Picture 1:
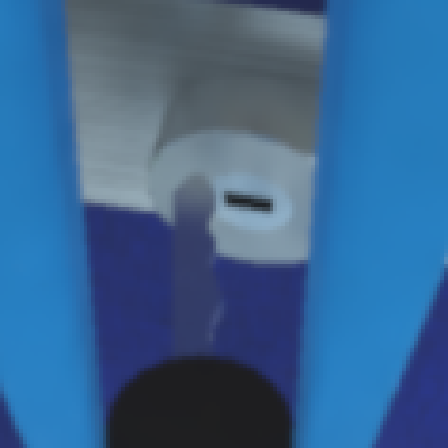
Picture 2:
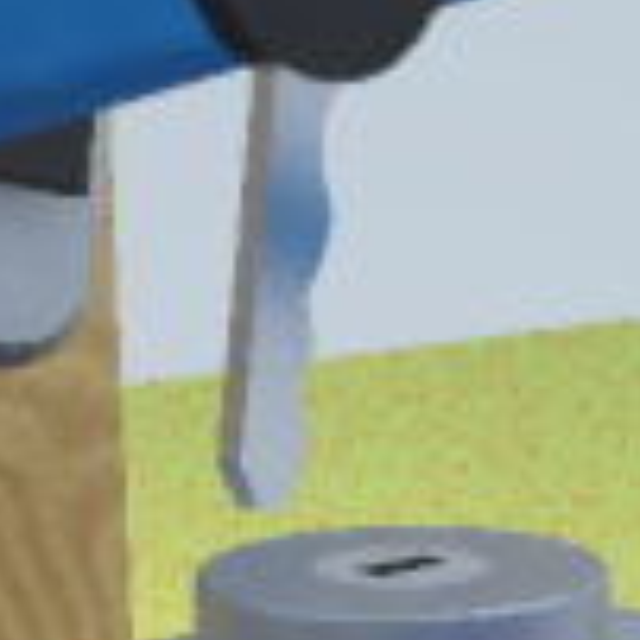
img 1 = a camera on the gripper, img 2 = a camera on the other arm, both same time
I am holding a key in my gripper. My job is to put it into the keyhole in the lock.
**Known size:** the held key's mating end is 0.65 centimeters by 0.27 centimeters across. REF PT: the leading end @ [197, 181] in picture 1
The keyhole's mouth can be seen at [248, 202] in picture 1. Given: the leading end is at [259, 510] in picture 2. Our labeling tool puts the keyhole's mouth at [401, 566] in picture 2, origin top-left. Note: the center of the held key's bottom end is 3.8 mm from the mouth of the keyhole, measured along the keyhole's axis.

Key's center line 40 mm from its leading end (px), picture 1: [199, 432]
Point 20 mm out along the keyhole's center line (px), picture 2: [397, 279]
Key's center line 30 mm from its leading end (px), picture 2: [300, 81]
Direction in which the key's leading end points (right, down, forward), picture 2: [-0.10, 0.99, 0.06]
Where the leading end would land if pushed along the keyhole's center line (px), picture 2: [261, 563]
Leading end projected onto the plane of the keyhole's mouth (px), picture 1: [203, 160]
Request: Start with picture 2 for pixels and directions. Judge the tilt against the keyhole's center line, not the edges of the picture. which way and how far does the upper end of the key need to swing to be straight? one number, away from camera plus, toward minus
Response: -12°
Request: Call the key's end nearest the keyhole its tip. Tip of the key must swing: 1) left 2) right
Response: 2
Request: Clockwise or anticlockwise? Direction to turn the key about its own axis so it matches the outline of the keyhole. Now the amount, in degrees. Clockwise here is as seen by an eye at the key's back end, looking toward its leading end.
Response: 0°
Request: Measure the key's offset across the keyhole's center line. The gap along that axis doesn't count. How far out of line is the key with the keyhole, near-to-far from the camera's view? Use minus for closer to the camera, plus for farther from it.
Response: +1.8 mm
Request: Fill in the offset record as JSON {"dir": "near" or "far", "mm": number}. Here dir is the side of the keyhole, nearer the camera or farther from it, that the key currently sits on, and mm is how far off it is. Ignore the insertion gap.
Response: {"dir": "far", "mm": 1.8}
